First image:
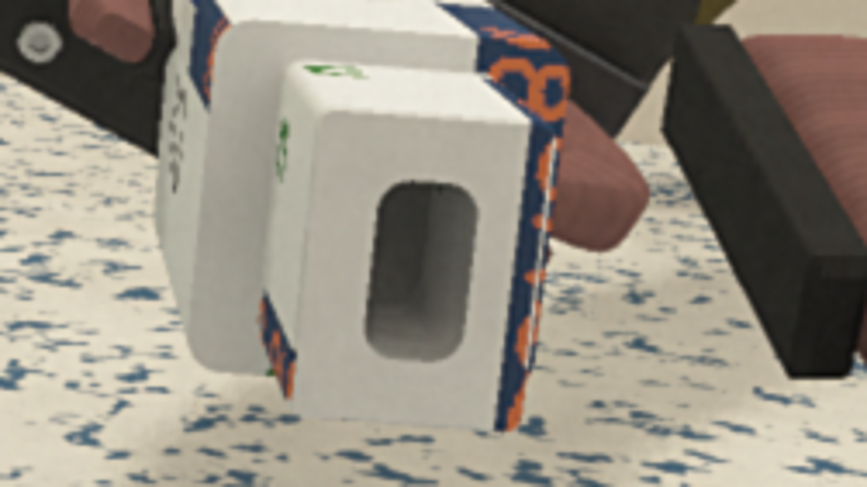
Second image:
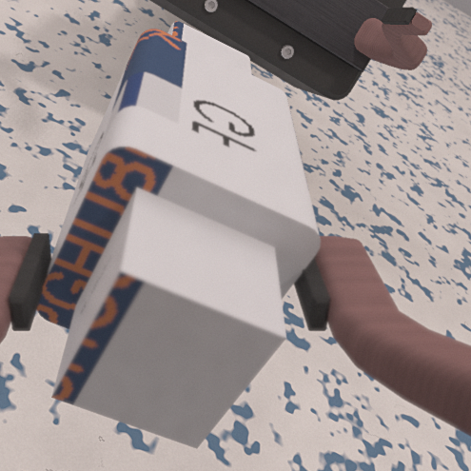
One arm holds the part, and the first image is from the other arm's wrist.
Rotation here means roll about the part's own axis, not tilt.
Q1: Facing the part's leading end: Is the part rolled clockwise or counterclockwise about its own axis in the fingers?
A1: counterclockwise
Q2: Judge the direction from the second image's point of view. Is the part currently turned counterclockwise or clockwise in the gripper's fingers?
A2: clockwise
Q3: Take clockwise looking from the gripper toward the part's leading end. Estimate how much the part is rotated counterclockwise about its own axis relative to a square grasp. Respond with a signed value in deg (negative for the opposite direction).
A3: -25
